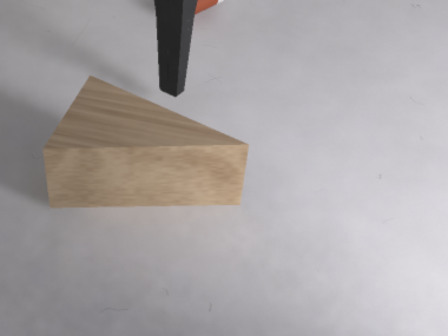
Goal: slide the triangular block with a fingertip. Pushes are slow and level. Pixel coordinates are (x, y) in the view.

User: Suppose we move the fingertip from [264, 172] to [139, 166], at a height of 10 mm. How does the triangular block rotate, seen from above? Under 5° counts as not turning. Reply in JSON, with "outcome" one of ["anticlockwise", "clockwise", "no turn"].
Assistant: {"outcome": "clockwise"}
